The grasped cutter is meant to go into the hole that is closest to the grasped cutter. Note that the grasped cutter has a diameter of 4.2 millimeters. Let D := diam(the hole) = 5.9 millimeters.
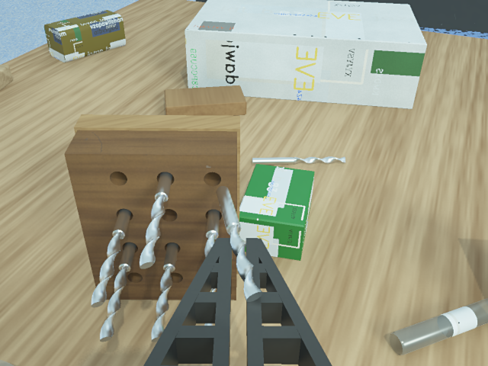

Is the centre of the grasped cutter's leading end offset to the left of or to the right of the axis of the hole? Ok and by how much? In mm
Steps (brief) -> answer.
Leading end at (222, 191), hole at (212, 179)
Gap along the axis ≈ 6.6 mm
Pushed straight in, it lands at (223, 179)
Its miss has a component of 10.6 px to the right
Scale that way ≈ 2.96 px/mm
Offset = 10.6 / 2.96 = 3.6 mm
So: Right, 3.6 mm
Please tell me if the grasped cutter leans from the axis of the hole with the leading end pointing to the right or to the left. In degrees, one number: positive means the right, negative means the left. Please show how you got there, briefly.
Leading end at (222, 191)
50 mm back along its center line: (250, 285)
If it were straight, that would be at (215, 312)
The difference has a component of 32.3 px to the right
At about 4.15 px/mm, that's 32.3 / 4.15 = 7.8 mm
Its back end leans asin(7.8 / 50) = 9° that way, so its leading end points to the left
So: -9
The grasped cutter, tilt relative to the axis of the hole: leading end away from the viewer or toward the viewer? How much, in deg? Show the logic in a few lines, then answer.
Leading end at (222, 191)
50 mm back along its center line: (250, 285)
If it were straight, that would be at (215, 312)
The difference has a component of 24.6 px toward the viewer
At about 2.82 px/mm, that's 24.6 / 2.82 = 8.7 mm
Its back end leans asin(8.7 / 50) = 10° that way, so its leading end points away from the viewer
So: Away, 10 degrees
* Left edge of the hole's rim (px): (203, 178)
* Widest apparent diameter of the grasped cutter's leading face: 10 px
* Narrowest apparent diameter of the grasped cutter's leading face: 9 px
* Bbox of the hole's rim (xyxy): [203, 172, 221, 186]
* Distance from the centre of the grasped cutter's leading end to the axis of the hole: 3.6 mm
